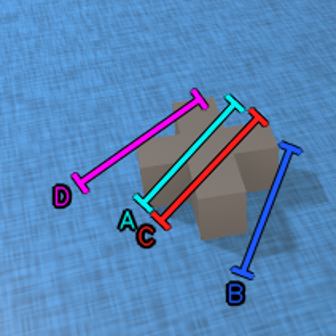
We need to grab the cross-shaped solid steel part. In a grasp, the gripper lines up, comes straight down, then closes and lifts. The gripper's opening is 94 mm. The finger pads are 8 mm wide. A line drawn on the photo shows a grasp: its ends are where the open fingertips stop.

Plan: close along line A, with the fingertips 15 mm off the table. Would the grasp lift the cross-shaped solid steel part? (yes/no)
yes
